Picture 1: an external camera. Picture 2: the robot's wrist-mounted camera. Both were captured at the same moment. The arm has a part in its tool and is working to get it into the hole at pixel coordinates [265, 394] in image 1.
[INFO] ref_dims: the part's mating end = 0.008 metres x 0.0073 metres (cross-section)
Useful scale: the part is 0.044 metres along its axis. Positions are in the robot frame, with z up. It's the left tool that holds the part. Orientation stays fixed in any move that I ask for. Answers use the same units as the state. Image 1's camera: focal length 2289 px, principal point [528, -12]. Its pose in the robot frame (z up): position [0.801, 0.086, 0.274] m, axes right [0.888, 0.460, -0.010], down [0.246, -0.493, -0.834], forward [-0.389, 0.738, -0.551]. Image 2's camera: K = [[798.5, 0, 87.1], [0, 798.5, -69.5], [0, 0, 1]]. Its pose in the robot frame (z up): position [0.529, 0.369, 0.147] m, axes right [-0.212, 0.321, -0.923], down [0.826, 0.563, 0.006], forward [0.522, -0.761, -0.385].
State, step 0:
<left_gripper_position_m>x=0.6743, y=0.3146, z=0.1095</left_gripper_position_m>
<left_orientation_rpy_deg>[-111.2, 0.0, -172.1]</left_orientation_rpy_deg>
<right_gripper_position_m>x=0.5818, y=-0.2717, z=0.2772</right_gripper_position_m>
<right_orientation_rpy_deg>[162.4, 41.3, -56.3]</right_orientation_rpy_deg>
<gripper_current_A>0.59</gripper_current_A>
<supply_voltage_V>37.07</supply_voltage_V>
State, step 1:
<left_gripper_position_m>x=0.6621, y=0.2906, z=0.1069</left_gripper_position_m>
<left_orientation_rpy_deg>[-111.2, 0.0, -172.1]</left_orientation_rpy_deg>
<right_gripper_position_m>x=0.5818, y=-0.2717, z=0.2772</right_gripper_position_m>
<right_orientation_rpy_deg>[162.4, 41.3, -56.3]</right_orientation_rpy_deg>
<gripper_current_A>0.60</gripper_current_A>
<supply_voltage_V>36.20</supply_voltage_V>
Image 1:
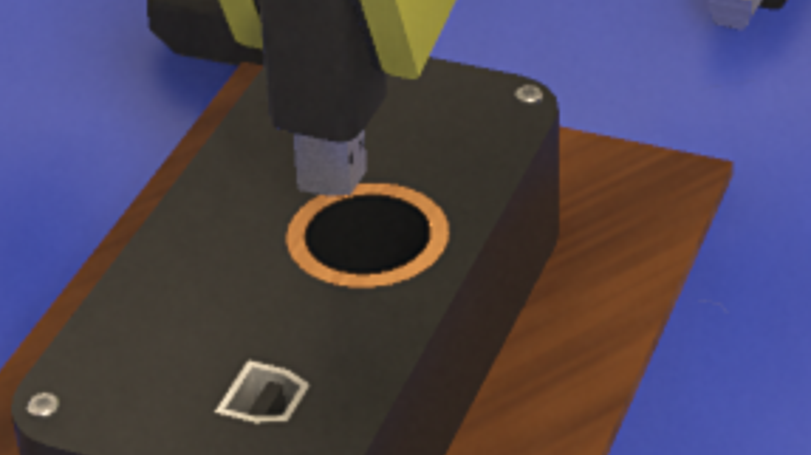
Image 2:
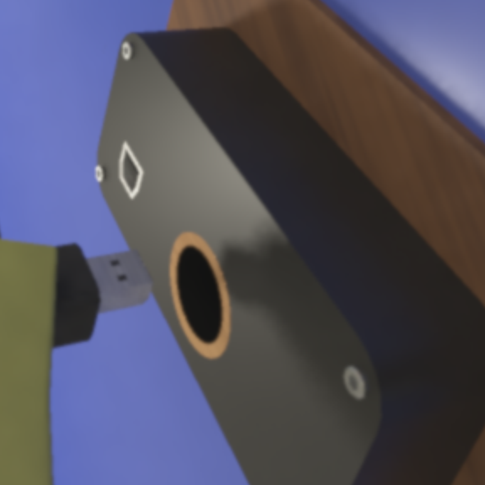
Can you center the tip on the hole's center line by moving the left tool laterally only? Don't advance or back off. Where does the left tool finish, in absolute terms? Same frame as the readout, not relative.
x=0.6694, y=0.2603, z=0.1069

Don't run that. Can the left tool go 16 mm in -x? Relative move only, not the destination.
x=-0.0160, y=0.0000, z=0.0000
